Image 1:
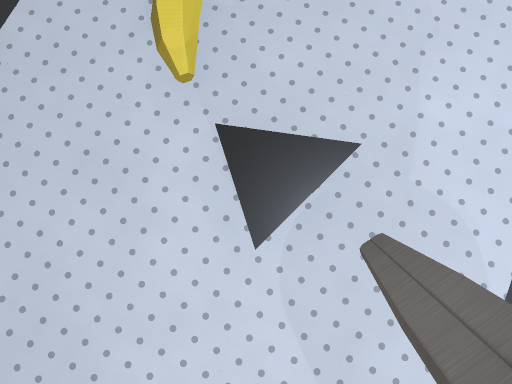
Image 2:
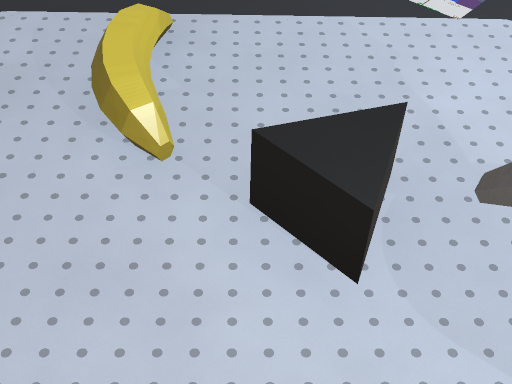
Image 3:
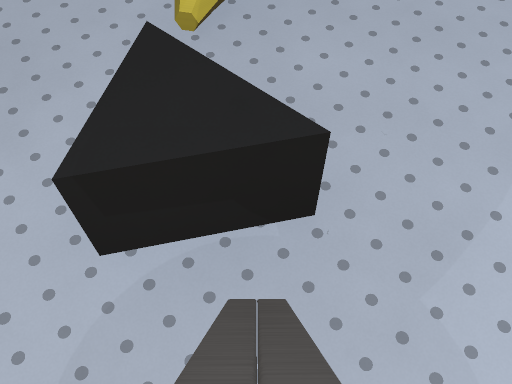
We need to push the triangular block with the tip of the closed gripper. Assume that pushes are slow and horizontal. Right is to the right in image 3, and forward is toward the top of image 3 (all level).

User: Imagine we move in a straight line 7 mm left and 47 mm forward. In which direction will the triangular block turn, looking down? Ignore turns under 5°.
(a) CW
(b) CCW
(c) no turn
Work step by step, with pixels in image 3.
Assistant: The push goes from [256, 306] to [231, 152].
In image 3, it goes mostly up.
The center of mass is at [186, 151]. Projected to the push's height, it's at [183, 137].
The push's line passes right of the center of mass.
Pushing up, right of the center of mass, turns it counterclockwise.
Answer: b
